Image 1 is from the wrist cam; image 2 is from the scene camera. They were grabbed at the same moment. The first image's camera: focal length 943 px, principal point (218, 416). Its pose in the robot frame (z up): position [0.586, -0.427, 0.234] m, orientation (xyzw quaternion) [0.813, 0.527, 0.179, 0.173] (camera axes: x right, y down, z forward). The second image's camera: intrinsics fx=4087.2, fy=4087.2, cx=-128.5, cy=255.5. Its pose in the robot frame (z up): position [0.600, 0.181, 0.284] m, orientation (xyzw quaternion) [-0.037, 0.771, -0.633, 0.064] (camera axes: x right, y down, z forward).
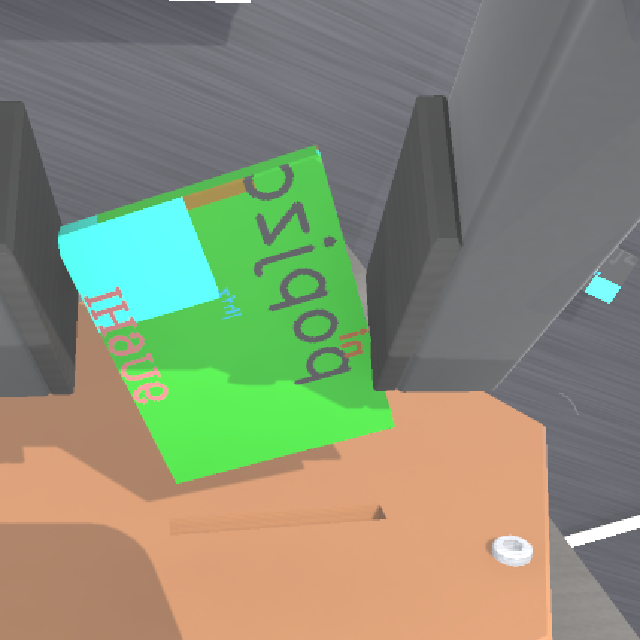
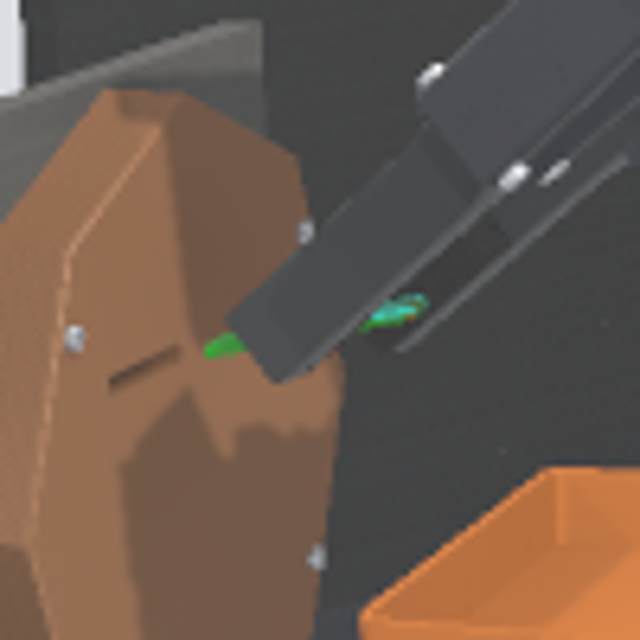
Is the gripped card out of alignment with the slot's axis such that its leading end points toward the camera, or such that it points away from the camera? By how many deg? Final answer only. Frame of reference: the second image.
toward, 16°
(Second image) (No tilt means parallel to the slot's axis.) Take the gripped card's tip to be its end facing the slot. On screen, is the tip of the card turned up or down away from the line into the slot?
down
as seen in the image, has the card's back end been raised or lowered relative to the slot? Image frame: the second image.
it's been raised.
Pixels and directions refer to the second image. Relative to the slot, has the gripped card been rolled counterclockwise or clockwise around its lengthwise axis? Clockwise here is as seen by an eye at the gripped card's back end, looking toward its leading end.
clockwise
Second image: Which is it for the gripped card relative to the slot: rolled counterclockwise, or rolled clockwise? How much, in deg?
clockwise, 6°
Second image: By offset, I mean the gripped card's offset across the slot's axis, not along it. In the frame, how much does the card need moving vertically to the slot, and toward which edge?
4.3 mm, toward the bottom edge
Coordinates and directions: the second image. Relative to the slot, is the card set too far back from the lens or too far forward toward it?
Too far forward toward the lens, 0.7 mm.
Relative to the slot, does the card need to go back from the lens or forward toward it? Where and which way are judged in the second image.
Back from the lens, 0.7 mm.
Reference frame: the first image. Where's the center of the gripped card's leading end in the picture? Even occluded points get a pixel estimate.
(283, 450)
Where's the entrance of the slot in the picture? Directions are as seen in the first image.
(277, 519)
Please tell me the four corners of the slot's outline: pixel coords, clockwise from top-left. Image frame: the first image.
(168, 518), (379, 503), (386, 519), (170, 535)
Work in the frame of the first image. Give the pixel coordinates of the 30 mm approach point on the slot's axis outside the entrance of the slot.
(282, 274)
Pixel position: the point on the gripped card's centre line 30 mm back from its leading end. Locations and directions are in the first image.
(190, 212)
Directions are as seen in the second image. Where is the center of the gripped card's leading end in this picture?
(215, 346)
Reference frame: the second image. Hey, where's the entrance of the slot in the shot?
(145, 369)
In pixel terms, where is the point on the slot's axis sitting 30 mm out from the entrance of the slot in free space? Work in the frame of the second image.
(324, 382)
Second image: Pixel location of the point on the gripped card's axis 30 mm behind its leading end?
(408, 308)
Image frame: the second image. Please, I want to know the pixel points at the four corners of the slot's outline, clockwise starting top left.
(109, 376), (180, 342), (181, 362), (109, 397)
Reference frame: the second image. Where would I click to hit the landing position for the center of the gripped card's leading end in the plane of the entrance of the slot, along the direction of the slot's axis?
(145, 341)
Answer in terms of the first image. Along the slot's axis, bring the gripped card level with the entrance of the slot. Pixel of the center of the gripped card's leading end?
(281, 541)
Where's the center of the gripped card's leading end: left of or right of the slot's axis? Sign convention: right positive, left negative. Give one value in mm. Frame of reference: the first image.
0.5
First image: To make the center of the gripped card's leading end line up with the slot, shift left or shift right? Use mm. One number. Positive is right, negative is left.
-0.5
